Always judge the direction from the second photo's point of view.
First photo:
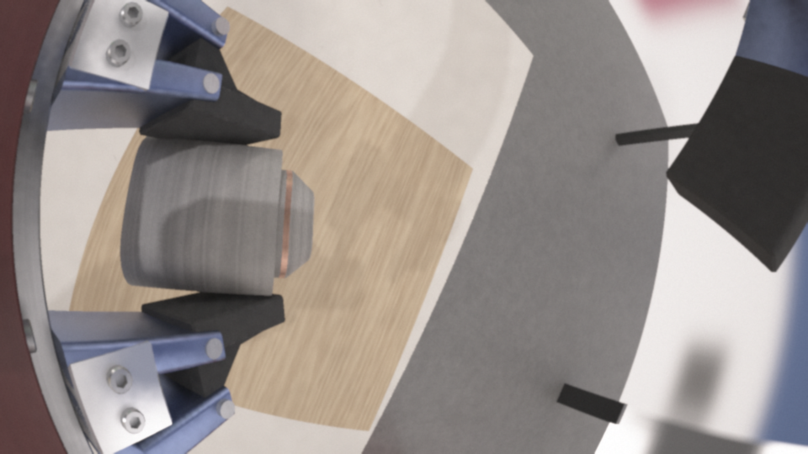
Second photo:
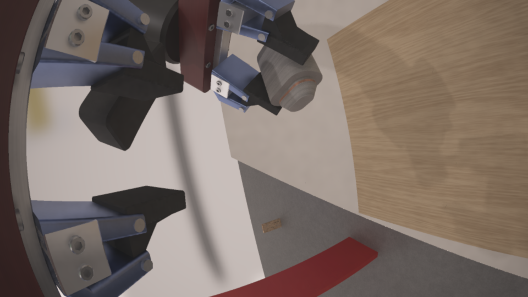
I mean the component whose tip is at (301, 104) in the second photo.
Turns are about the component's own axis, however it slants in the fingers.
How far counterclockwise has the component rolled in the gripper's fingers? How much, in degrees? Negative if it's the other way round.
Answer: -11

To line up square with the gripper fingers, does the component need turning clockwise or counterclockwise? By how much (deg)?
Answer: Counterclockwise, 11°
